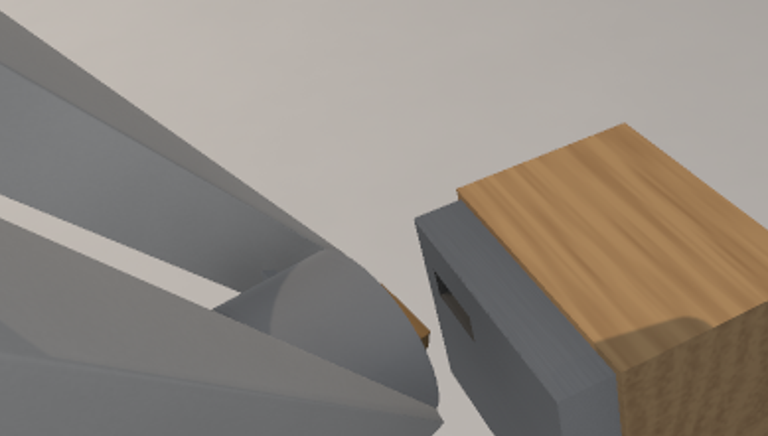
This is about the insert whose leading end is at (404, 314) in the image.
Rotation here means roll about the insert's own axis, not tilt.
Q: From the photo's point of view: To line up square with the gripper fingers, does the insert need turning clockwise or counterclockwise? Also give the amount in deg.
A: Counterclockwise, 9°
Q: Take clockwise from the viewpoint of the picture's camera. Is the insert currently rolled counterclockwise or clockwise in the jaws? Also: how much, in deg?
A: Clockwise, 9°
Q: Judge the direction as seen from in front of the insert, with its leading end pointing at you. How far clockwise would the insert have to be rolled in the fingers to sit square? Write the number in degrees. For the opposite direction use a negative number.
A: 9
